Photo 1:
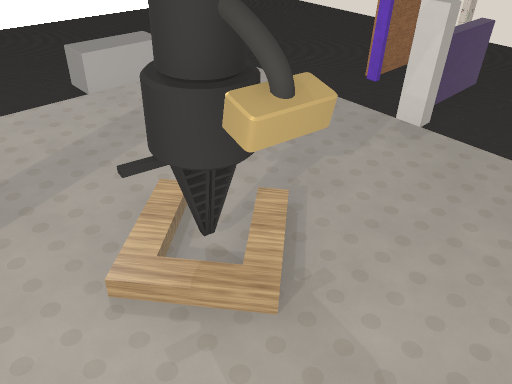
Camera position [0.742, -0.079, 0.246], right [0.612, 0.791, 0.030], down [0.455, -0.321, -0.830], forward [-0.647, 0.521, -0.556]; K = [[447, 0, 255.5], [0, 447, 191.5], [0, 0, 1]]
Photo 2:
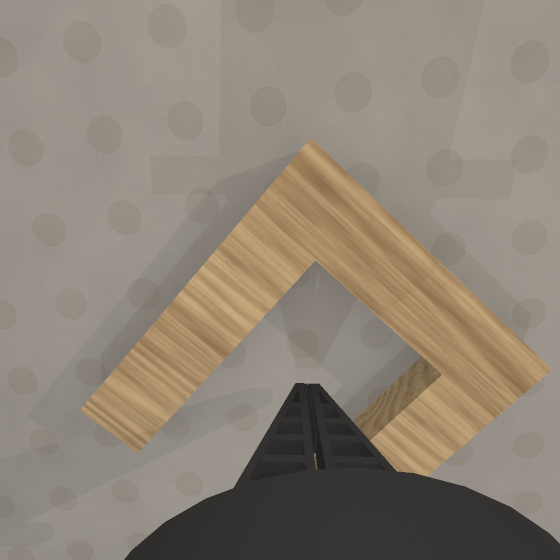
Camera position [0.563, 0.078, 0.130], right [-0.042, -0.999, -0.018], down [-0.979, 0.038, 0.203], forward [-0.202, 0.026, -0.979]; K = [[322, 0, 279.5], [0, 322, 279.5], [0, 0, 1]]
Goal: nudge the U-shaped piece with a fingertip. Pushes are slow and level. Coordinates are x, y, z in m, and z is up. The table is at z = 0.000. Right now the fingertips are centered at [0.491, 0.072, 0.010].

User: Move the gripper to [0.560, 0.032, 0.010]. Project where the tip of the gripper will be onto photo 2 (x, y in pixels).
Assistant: [413, 216]

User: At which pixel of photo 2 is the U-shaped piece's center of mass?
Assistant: [325, 362]

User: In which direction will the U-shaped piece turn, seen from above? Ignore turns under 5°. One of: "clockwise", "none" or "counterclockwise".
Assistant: none
